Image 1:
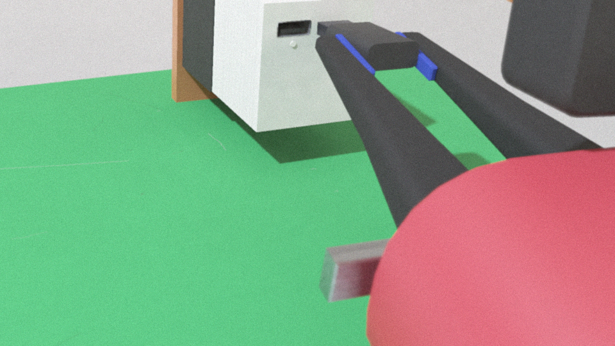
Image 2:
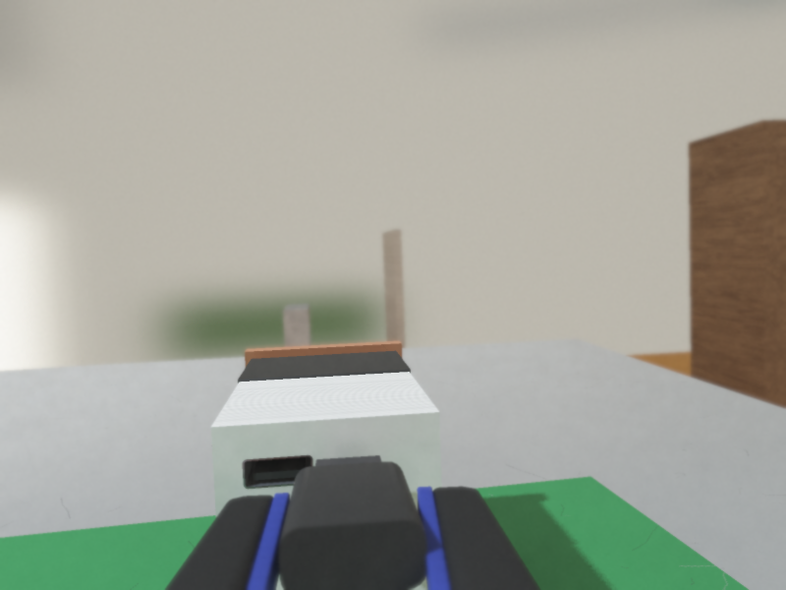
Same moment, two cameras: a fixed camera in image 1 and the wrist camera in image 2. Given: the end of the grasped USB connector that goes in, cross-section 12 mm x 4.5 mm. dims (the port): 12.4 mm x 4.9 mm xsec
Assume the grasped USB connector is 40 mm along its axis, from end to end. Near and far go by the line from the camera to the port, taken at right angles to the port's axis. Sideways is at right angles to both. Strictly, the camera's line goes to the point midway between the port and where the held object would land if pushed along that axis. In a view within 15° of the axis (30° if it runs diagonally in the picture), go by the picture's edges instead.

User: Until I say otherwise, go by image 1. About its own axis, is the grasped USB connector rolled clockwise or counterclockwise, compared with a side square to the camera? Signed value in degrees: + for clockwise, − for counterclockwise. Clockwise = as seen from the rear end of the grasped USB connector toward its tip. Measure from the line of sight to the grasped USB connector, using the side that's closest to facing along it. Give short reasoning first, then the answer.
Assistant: Across its tip, its midline runs from [331, 33] to [332, 20]
Square to the camera, that would run from [329, 33] to [335, 21]
So it's rolled about 25° counterclockwise
=> -25

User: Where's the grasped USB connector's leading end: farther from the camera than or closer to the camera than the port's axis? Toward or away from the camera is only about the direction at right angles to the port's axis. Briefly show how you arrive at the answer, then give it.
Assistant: Image 1: tip at [332, 27], port at [294, 28]
Image 2: tip at [348, 469], port at [278, 471]
Let g be the gap along the axis, d the offset away from image 1's camera, and s the offset downward in image 1
s ≈ -7.2 mm
In image 1 it looks 10.8 mm out along the axis: 0.53 g + 0.85 d + 0.02 s = 10.8
In image 2 it looks 12.7 mm across the axis (right is positive): 0.95 d - 0.3 s = 12.7
Solving: g = 2.9 mm, d = 11.1 mm
=> farther

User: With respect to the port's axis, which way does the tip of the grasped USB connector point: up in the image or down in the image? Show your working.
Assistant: Tip at [332, 27]
30 mm back along its center line: [376, 48]
If it were straight, that would be at [378, 54]
The difference has a component of 4.5 px up in the image
At about 3.21 px/mm, that's 4.5 / 3.21 = 1.4 mm
Its rear end leans asin(1.4 / 30) = 3° that way, so its tip points down in the image
=> down

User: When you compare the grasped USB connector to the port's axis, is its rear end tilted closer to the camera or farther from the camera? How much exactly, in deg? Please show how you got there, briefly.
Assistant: Tip at [332, 27]
30 mm back along its center line: [376, 48]
If it were straight, that would be at [378, 54]
The difference has a component of 4.3 px closer to the camera
At about 2.51 px/mm, that's 4.3 / 2.51 = 1.7 mm
Its rear end leans asin(1.7 / 30) = 3° that way, so its tip points farther from the camera
=> closer, 3°

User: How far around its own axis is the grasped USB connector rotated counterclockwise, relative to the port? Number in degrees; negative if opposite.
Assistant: 0

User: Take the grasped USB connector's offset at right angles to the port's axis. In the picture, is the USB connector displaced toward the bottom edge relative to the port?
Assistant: No

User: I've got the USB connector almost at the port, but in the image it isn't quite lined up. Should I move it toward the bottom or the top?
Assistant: bottom
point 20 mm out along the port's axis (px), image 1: [321, 46]
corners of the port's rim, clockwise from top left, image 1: [278, 22], [310, 20], [309, 34], [277, 37]
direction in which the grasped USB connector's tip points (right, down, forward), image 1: [-0.44, -0.36, 0.82]
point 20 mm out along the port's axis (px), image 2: [269, 515]
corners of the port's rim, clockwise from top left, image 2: [244, 461], [310, 456], [312, 482], [245, 487]
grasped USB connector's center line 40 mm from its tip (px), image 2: [354, 557]
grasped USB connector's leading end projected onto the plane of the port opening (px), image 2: [348, 463]
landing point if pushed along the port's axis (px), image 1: [328, 24]

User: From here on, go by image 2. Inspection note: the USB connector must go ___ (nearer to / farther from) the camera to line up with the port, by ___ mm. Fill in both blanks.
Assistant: Farther from, 1.6 mm

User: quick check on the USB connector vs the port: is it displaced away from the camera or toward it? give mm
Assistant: toward the camera, 1.6 mm

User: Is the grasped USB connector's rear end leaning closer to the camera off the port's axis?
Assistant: yes

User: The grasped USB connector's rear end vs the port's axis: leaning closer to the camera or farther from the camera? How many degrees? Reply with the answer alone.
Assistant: closer, 4°
